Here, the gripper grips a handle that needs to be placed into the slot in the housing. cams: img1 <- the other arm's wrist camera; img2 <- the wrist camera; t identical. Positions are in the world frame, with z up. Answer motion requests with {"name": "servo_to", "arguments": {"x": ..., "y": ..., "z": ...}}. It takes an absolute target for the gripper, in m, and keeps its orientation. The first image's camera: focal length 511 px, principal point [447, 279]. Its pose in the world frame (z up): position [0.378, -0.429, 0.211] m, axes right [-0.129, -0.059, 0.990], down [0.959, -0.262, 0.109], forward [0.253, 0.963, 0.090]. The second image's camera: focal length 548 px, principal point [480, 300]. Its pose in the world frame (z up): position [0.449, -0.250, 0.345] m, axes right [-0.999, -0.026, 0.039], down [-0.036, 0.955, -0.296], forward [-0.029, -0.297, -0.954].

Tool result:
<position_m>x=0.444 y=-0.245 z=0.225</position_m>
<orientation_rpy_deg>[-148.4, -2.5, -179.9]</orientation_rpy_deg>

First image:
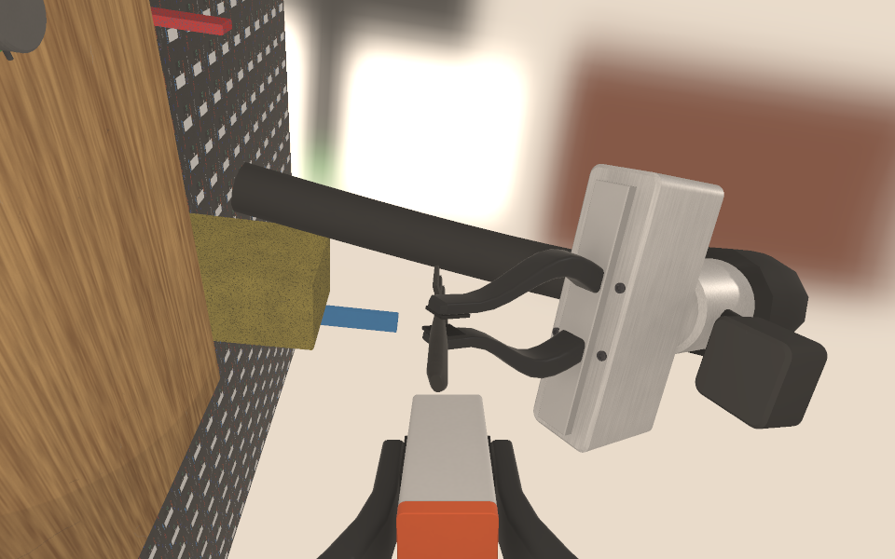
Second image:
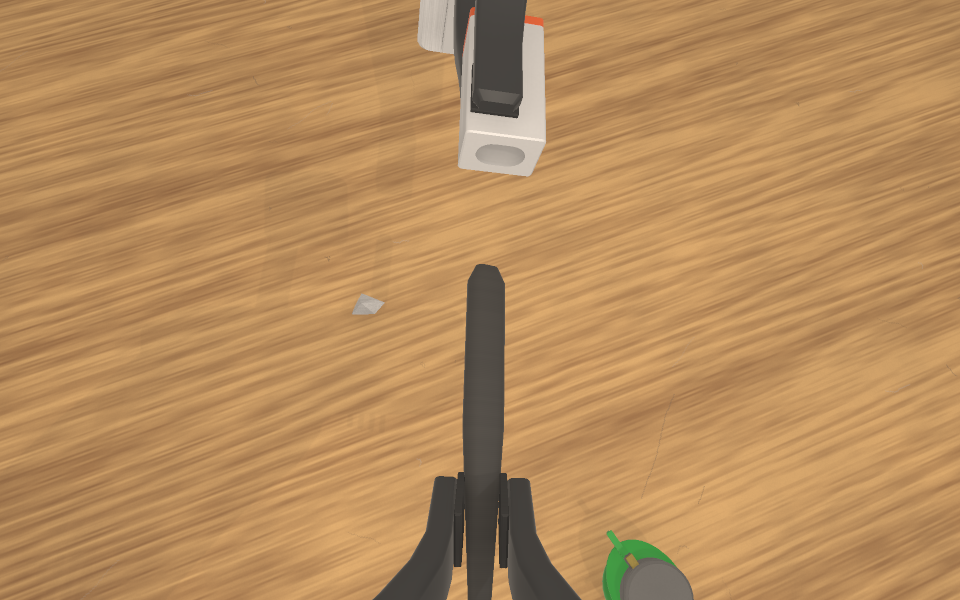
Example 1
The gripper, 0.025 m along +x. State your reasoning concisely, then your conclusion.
Now at x=0.444 y=-0.245 z=0.225
Move by x=0.025 y=0.000 z=0.000
x: 0.444 + 0.025 = 0.469
y: -0.245 + 0.000 = -0.245
z: 0.225 + 0.000 = 0.225
So: {"name": "servo_to", "arguments": {"x": 0.469, "y": -0.245, "z": 0.225}}
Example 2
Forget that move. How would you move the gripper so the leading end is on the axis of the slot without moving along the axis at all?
{"name": "servo_to", "arguments": {"x": 0.441, "y": -0.245, "z": 0.228}}
